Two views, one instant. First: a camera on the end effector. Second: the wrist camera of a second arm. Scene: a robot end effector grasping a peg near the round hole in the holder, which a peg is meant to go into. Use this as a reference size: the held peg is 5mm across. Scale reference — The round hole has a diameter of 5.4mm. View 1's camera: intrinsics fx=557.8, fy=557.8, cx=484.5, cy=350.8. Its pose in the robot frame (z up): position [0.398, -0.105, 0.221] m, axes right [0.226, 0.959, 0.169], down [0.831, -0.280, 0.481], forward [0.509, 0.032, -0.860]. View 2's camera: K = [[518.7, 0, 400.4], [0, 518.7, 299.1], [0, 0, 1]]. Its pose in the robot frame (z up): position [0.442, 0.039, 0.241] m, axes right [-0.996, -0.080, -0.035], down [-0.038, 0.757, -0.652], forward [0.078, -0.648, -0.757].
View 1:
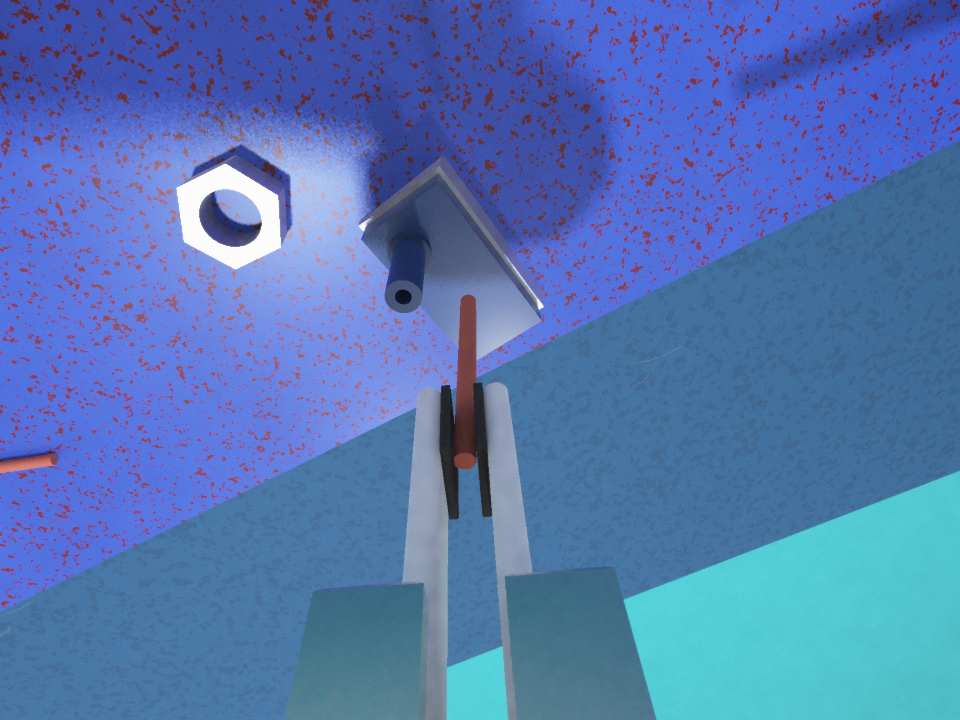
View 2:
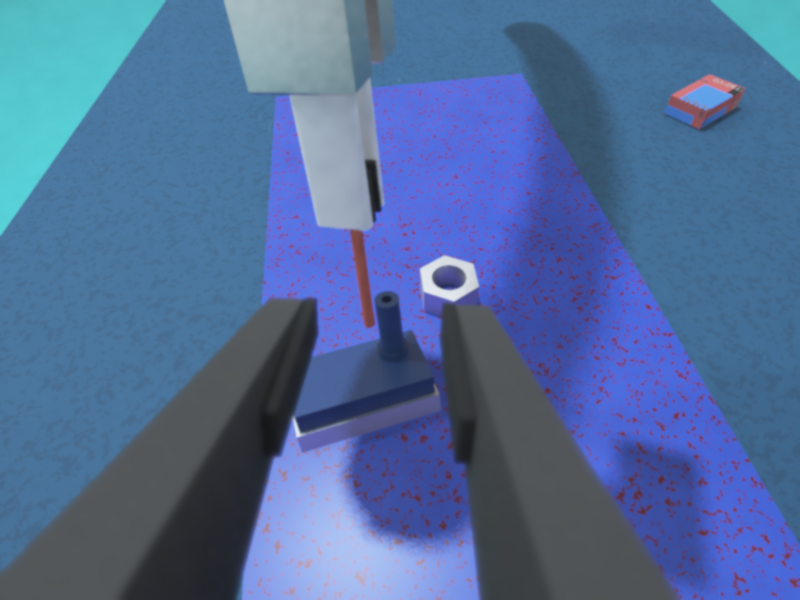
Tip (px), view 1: (468, 301)
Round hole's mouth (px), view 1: (403, 297)
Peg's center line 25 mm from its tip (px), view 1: (467, 345)
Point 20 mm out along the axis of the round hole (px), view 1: (398, 330)
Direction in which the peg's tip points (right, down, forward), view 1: [-0.01, -0.56, 0.83]
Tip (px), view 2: (369, 323)
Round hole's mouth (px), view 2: (386, 299)
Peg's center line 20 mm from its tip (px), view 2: (364, 288)
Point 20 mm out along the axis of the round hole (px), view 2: (382, 265)
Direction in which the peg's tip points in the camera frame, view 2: [0.07, 0.77, 0.63]
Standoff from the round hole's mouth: 3.0 mm
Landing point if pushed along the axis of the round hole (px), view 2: (370, 328)
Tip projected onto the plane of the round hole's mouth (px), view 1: (468, 297)
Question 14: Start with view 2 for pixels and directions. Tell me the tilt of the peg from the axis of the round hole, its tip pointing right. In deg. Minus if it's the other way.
-0.7
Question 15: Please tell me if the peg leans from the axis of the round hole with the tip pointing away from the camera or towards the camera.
Towards
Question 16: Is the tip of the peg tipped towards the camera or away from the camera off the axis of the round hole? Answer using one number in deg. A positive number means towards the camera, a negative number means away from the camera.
2.0
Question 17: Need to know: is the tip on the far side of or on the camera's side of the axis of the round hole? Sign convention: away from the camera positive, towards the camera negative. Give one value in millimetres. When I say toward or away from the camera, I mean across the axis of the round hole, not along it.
-18.4
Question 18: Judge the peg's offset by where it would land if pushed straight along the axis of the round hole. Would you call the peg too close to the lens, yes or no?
Yes
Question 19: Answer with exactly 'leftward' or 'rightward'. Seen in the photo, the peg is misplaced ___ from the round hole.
leftward
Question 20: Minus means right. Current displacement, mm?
9.3 mm
